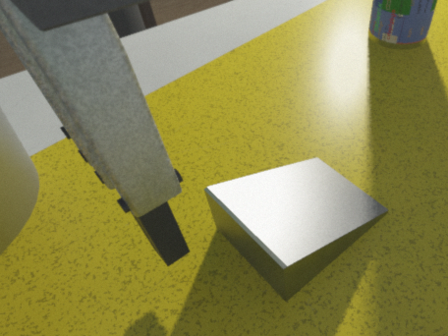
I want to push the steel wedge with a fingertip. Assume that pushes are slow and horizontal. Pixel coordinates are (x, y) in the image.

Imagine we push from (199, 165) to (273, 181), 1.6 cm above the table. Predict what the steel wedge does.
It slides, and turns clockwise by about 10° (seen from above).
